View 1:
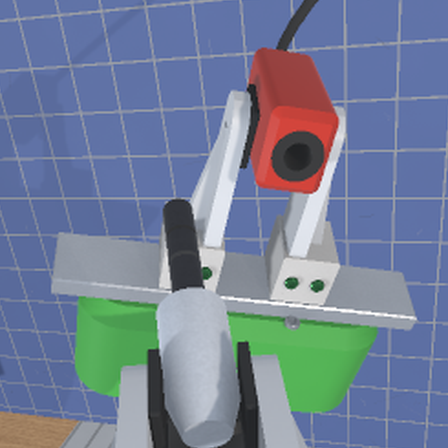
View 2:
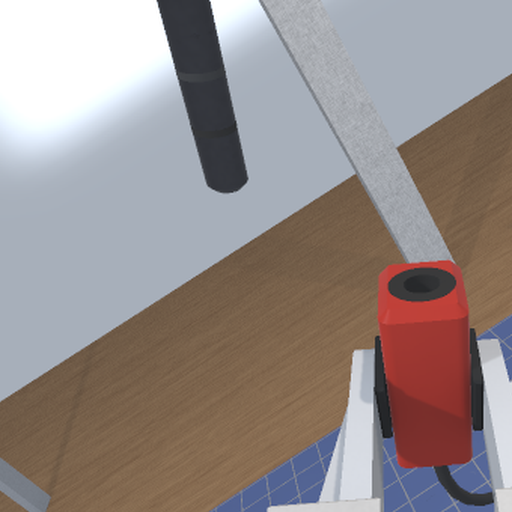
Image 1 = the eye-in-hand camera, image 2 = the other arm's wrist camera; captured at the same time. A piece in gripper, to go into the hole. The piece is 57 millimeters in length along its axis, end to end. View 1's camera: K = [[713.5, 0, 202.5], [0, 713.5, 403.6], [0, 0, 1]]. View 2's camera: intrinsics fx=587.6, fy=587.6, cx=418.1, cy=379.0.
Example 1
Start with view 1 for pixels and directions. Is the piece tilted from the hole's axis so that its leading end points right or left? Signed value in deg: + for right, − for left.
-1
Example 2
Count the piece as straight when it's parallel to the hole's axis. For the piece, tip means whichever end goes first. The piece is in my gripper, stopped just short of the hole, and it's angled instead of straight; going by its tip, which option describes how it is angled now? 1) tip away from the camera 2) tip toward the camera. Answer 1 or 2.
2
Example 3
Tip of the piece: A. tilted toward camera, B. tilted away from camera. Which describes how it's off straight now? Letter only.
A
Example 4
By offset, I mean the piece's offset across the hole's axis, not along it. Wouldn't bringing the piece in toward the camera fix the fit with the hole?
No
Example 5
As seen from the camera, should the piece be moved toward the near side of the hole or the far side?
far
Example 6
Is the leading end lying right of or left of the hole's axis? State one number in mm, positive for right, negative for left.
-28.3
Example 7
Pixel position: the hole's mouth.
(297,157)
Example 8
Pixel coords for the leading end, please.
(177,208)
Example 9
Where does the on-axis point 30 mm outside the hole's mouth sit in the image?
(319,225)
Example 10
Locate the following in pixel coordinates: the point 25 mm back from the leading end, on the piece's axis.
(188,293)
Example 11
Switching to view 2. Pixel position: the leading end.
(228,186)
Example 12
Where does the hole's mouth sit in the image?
(421,283)
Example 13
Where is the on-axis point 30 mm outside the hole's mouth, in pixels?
(408,110)
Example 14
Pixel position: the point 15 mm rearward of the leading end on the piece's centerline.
(204,84)
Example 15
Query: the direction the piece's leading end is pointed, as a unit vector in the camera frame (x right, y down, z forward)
[-0.01, 0.69, 0.73]
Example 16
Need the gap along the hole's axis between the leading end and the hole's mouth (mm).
22.4
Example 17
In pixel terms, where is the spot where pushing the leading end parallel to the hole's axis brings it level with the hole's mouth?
(262,309)
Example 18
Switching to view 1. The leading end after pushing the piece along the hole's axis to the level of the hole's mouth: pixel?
(174,158)
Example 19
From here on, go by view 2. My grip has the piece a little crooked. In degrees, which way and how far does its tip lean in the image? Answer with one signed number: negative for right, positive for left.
3°
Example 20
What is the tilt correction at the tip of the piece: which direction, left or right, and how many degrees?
Right, 3°
